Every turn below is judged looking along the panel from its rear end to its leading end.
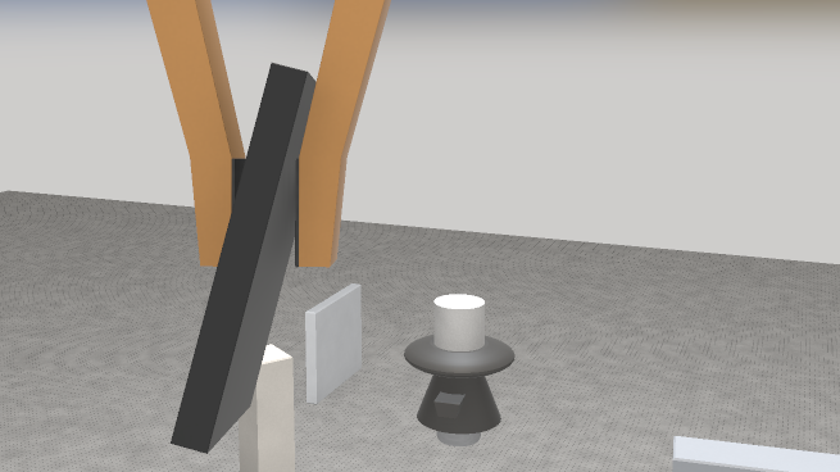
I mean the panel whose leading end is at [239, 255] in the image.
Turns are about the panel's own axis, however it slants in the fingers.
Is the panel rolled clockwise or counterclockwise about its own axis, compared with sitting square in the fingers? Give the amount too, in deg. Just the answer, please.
14° counterclockwise
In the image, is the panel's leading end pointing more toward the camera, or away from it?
toward
